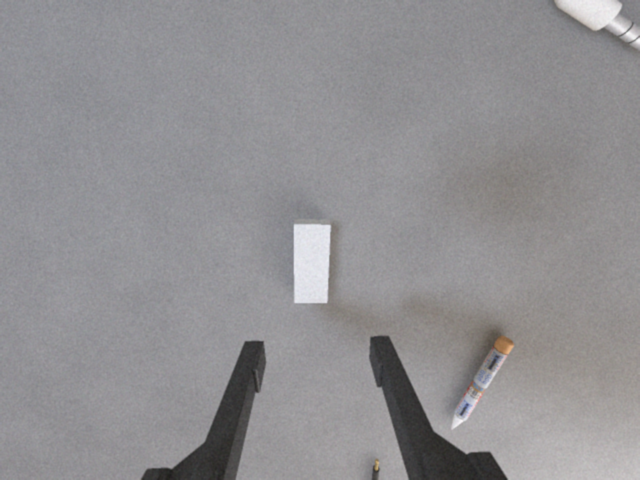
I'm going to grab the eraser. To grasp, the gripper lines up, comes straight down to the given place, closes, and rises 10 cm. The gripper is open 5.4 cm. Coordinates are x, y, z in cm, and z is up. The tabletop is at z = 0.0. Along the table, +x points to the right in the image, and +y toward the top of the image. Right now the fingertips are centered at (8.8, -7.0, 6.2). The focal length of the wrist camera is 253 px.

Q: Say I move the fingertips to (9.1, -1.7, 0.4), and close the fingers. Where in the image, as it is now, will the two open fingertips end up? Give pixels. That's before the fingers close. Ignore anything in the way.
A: (279, 220) and (360, 217)

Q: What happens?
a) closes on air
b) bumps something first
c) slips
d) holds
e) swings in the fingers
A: d

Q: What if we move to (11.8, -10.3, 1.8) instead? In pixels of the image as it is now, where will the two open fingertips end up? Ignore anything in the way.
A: (319, 339) and (393, 336)

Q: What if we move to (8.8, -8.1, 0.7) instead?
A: (279, 306) and (352, 303)

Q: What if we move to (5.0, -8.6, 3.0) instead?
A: (216, 333) and (299, 330)

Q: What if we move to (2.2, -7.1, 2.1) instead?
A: (175, 306) and (257, 303)

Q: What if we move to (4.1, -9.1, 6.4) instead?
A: (178, 386) and (280, 381)

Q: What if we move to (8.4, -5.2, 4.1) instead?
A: (261, 297) and (356, 294)

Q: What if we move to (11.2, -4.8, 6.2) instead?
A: (310, 313) and (420, 309)
